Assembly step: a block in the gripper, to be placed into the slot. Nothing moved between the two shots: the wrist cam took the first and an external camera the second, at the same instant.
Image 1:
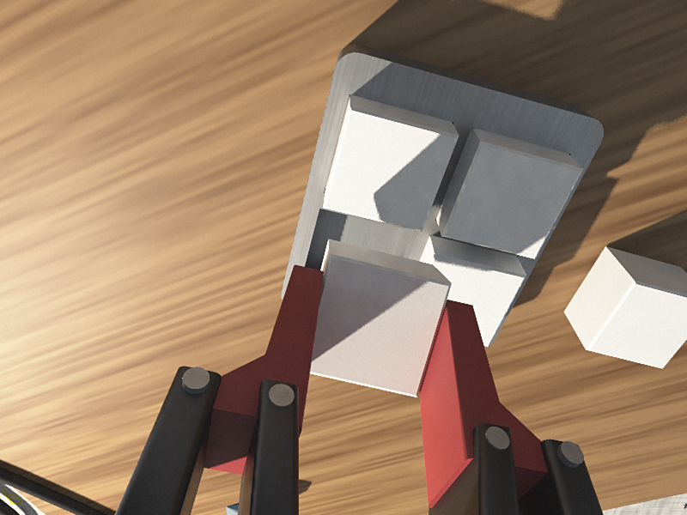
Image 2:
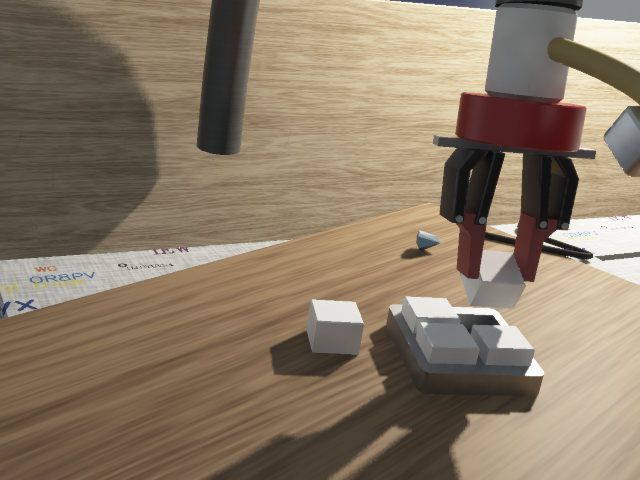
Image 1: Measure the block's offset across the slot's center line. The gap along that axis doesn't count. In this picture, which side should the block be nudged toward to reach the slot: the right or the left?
It should be nudged toward the left.
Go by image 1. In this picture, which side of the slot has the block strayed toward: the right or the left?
It has strayed toward the right.
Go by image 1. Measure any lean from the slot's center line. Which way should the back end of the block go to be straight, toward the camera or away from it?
Away from the camera, by 19.9°.
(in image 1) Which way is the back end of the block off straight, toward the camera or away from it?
Toward the camera, by 19.9°.
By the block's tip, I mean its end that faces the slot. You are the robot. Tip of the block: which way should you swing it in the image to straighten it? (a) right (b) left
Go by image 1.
a
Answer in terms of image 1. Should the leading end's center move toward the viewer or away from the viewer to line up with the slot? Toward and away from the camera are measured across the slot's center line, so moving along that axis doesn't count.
away
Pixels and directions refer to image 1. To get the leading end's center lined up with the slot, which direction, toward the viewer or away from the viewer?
away
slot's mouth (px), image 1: (354, 259)
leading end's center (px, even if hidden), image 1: (367, 301)
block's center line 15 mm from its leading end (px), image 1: (371, 317)
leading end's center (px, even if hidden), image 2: (485, 291)
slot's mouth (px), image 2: (479, 324)
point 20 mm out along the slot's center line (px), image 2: (486, 298)
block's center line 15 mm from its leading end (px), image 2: (493, 275)
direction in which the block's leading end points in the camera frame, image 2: [-0.21, 0.73, 0.65]
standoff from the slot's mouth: 27.1 mm
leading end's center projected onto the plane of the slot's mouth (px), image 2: (477, 327)
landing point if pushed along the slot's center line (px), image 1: (365, 253)
